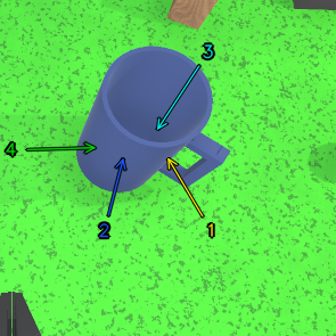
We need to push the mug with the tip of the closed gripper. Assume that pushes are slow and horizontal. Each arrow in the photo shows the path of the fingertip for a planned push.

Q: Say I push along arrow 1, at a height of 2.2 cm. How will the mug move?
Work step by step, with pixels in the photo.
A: The push goes from (202, 216) to (168, 158).
In the photo, it goes mostly up.
The center of mass is at (136, 137). Projected to the push's height, it's at (131, 144).
The push's line passes right of the center of mass.
Pushing up, right of the center of mass, turns it counterclockwise.
Answer: It slides, and turns counterclockwise by about 15° (seen from above).
